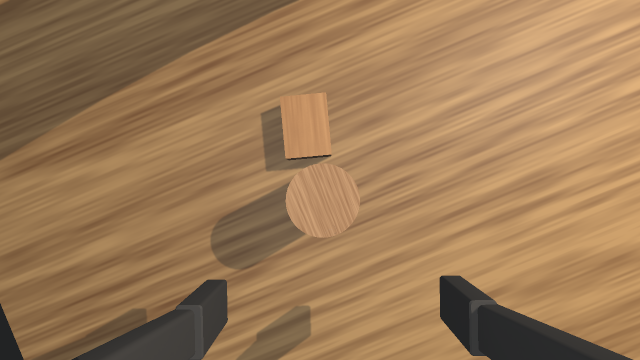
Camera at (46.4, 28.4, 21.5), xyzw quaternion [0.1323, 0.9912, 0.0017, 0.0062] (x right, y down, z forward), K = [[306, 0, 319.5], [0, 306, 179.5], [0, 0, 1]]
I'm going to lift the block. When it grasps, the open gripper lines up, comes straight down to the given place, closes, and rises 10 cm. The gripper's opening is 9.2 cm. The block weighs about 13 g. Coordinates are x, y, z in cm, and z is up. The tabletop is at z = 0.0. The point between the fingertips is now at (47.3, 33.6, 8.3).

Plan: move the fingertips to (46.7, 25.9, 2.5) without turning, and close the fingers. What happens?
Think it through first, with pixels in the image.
Open fingertips: (233, 143) and (380, 139)
Their height above the table: 2.5 cm
Way in: clear.
Between the pads: nothing. They close 0.6 cm short of it.
Answer: The fingers miss it, and close on air.

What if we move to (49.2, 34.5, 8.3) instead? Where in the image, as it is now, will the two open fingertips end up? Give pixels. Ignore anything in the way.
(191, 331) and (403, 328)

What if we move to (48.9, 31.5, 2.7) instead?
(223, 240) and (372, 237)

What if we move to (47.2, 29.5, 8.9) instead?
(200, 212) and (423, 207)

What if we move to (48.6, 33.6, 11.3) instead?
(162, 347) and (438, 343)

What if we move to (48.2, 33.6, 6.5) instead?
(221, 291) and (408, 288)

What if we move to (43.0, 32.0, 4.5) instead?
(315, 226) and (482, 223)

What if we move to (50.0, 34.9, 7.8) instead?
(182, 341) and (385, 338)

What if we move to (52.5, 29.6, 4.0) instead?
(145, 227) and (305, 224)
